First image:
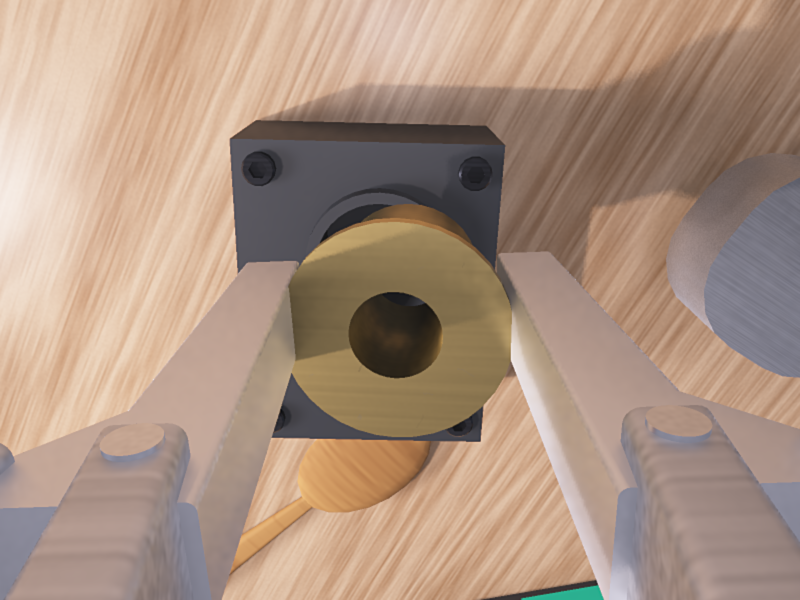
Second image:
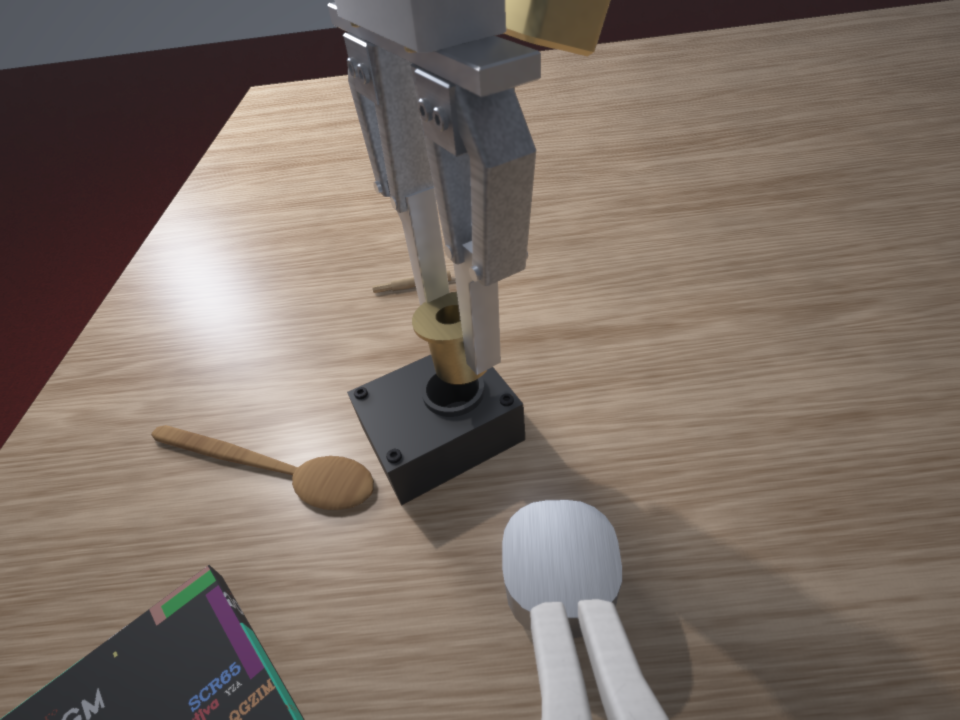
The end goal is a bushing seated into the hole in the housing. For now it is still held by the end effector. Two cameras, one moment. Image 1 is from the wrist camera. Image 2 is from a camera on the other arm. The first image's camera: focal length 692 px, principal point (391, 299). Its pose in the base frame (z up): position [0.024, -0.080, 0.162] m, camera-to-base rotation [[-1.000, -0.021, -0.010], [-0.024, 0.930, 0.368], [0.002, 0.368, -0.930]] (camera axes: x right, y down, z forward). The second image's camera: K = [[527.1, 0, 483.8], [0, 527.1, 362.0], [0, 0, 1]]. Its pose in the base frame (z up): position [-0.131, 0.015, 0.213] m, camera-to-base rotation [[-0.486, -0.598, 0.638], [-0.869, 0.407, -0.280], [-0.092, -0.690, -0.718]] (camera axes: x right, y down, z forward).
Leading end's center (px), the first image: (408, 271)
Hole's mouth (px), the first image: (378, 265)
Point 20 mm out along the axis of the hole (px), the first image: (376, 302)
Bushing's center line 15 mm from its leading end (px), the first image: (402, 303)
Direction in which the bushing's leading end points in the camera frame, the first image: [0.09, -0.36, 0.93]
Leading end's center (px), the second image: (462, 364)
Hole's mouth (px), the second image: (452, 386)
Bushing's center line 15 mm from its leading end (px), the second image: (456, 338)
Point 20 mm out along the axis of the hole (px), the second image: (446, 356)
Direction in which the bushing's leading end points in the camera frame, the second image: [0.14, 0.74, 0.66]
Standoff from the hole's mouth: 17 mm
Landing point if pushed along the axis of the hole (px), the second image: (466, 390)
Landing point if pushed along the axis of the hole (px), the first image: (406, 243)
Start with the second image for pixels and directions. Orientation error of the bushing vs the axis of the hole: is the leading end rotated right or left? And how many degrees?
Right, 1.7°
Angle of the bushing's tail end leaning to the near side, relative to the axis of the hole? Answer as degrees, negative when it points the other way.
-5.0
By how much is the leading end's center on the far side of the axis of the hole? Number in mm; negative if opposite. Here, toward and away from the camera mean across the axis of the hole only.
-4
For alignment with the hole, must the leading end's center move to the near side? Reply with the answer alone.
No
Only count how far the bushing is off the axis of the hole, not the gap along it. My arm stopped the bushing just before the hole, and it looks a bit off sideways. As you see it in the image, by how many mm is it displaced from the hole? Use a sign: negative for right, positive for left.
-6 mm
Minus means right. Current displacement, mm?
-6 mm
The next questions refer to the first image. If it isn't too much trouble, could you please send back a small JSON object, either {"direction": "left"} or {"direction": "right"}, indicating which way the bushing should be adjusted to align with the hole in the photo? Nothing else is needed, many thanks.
{"direction": "left"}
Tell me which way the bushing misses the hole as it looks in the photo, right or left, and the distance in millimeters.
Right, 6 millimeters
